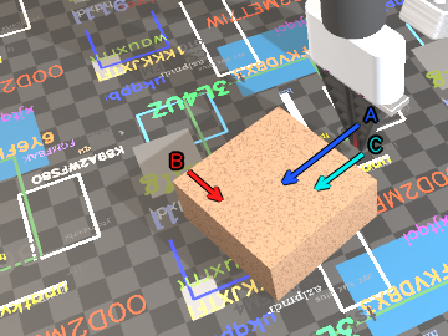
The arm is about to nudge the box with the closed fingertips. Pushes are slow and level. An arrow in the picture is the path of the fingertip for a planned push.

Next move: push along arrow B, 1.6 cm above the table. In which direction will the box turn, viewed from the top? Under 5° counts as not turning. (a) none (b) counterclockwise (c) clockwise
b
